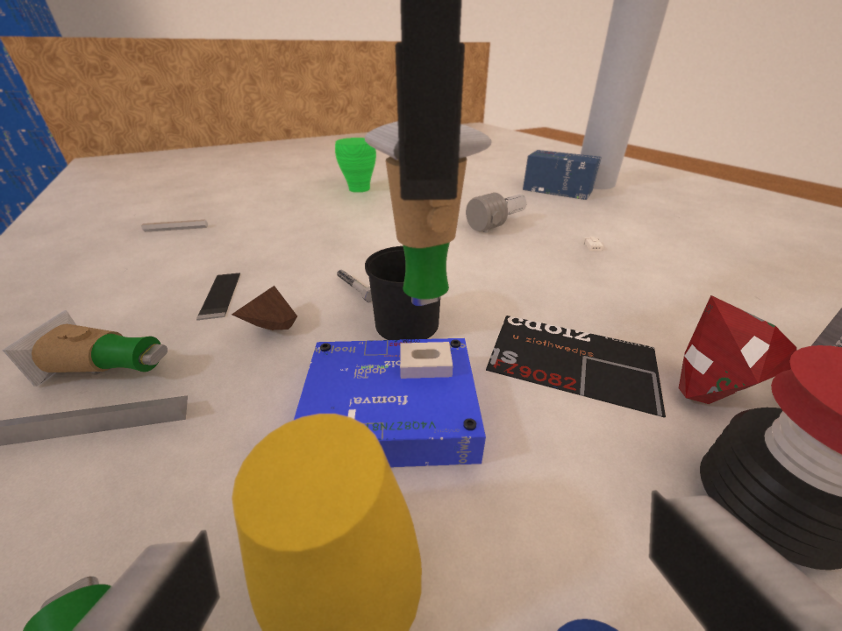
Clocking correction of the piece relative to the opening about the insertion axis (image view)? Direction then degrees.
CW 24 deg
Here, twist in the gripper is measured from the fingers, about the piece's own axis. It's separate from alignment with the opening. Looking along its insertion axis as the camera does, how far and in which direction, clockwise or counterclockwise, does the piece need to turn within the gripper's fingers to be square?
It needs to turn 24° clockwise in the fingers.
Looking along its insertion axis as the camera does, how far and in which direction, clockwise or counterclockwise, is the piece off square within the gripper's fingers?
It's 24° counterclockwise off square in the fingers.
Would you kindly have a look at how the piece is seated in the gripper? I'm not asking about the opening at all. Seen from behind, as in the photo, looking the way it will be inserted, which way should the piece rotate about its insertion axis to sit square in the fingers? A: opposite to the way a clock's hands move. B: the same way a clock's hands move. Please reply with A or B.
B
